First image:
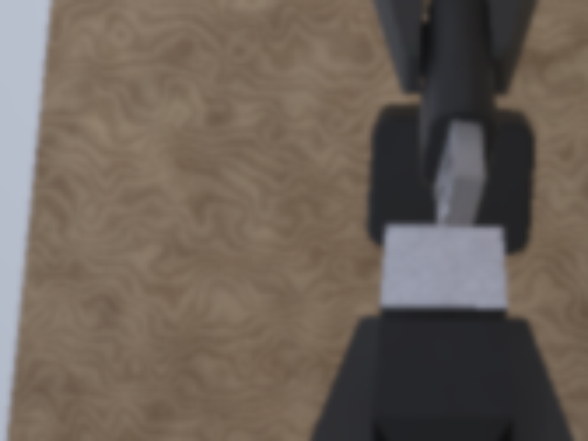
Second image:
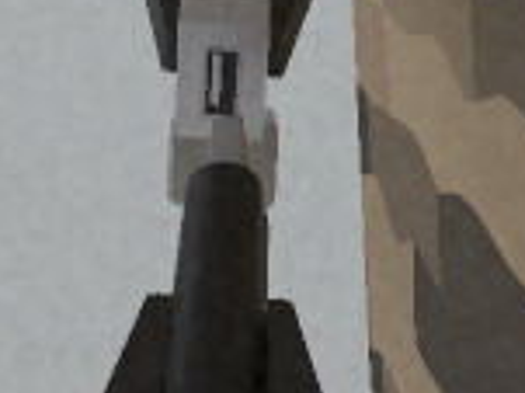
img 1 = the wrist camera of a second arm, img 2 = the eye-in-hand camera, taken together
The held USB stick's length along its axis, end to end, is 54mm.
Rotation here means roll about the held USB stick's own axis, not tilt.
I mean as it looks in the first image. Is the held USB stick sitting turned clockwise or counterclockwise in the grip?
clockwise
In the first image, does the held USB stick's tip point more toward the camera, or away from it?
toward
